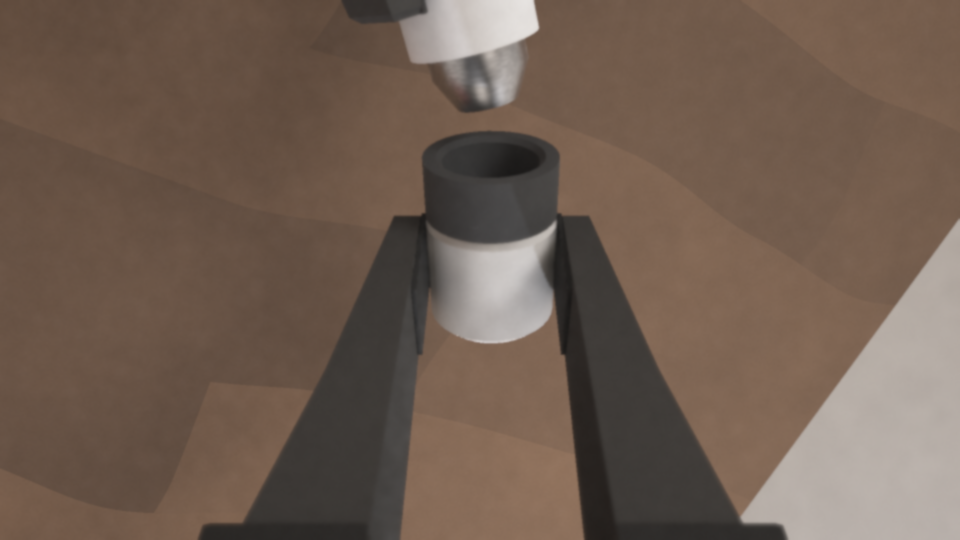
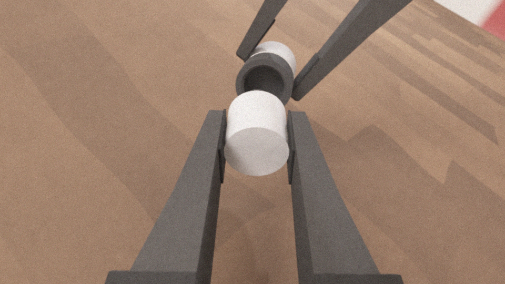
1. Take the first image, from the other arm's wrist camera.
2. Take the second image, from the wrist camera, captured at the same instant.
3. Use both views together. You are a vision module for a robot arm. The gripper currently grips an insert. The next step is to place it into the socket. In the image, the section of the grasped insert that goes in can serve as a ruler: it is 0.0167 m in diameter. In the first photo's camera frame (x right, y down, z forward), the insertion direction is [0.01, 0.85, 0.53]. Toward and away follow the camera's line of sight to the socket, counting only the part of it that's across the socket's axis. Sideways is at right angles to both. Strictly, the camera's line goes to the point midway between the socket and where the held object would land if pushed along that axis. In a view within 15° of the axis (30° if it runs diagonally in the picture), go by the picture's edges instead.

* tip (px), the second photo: (257, 100)
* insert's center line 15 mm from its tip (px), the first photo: (466, 11)
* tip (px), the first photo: (487, 101)
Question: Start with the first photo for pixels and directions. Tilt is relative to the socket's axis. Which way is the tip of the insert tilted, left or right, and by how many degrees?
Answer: Right, 13.0 degrees
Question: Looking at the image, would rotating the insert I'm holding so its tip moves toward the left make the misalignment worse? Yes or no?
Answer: No
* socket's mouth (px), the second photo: (263, 87)
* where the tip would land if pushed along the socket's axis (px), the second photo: (260, 93)
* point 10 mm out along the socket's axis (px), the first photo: (490, 98)
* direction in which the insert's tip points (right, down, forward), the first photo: [0.23, 0.86, 0.46]
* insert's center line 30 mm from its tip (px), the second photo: (256, 149)
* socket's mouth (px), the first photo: (490, 155)
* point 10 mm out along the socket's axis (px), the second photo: (260, 96)
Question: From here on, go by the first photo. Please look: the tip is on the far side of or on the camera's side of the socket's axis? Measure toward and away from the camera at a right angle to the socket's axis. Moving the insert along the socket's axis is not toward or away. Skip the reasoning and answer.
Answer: far side
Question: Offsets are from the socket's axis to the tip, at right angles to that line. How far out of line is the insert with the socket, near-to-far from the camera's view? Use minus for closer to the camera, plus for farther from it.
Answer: +3.0 mm
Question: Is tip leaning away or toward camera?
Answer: toward
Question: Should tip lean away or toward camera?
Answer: away
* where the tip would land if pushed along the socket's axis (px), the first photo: (488, 148)
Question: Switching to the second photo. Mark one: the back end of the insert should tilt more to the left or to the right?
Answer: left
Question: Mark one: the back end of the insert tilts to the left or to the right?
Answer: right
